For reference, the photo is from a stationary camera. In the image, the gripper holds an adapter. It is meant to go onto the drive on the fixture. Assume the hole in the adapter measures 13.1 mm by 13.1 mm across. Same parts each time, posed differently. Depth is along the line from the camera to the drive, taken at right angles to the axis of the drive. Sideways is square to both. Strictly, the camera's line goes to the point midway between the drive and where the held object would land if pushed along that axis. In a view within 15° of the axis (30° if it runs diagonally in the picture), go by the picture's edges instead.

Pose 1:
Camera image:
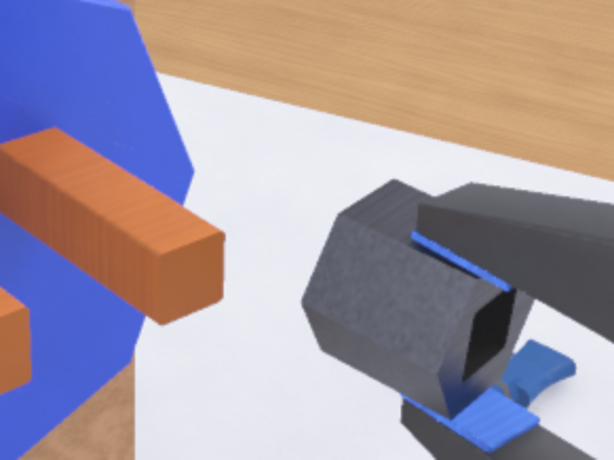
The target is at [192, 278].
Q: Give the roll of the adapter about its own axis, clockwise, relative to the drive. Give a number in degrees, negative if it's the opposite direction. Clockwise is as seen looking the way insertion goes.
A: 0

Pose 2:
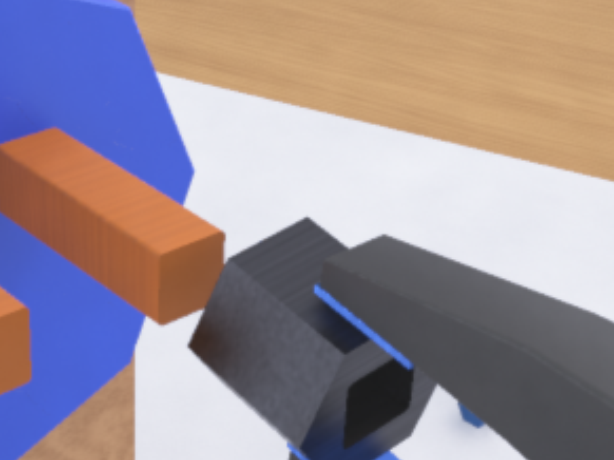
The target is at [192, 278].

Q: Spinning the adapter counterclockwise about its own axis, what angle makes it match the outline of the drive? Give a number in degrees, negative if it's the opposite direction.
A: -8

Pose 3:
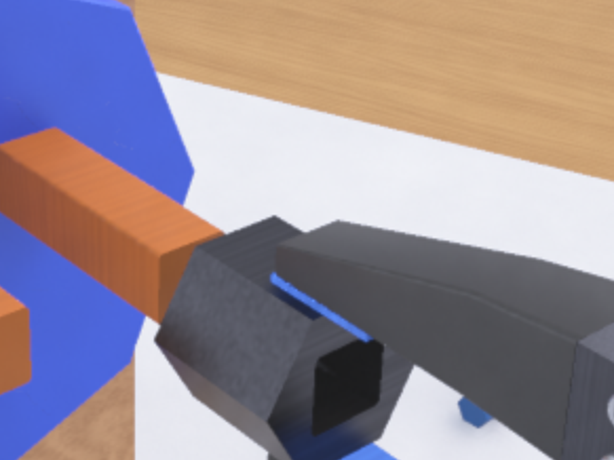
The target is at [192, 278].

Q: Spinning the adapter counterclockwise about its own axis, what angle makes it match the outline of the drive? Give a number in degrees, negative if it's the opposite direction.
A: 0

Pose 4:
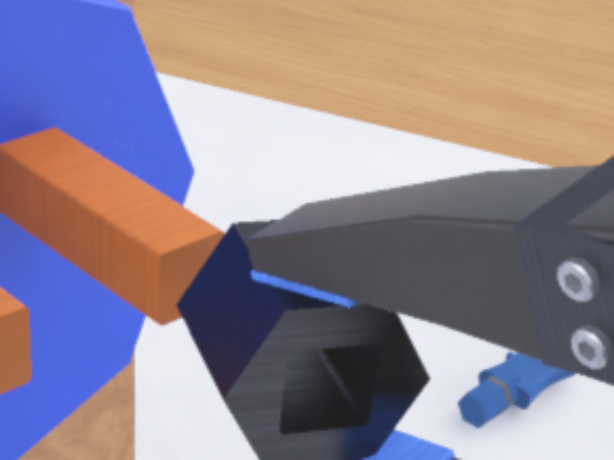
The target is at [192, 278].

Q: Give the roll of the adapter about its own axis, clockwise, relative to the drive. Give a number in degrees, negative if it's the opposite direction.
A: +4

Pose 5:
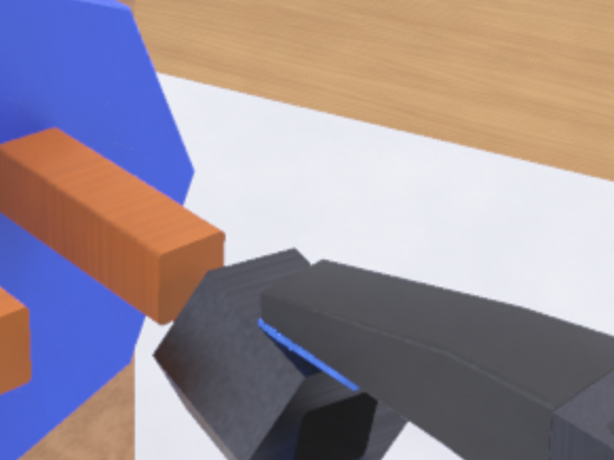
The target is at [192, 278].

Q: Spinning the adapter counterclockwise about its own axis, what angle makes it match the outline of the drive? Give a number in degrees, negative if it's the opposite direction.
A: +2

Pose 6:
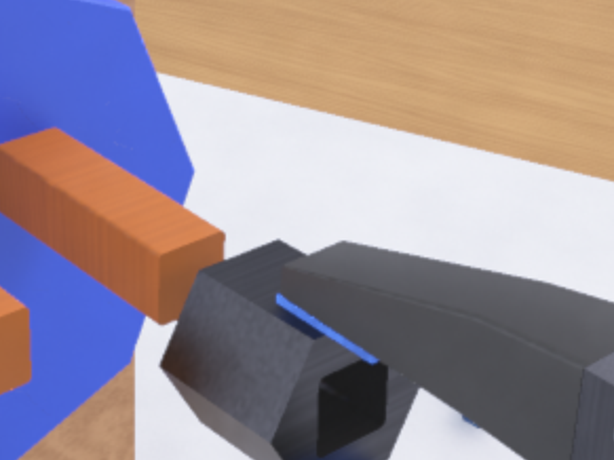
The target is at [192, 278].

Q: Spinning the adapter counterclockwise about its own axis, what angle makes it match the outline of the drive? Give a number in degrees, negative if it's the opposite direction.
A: 0
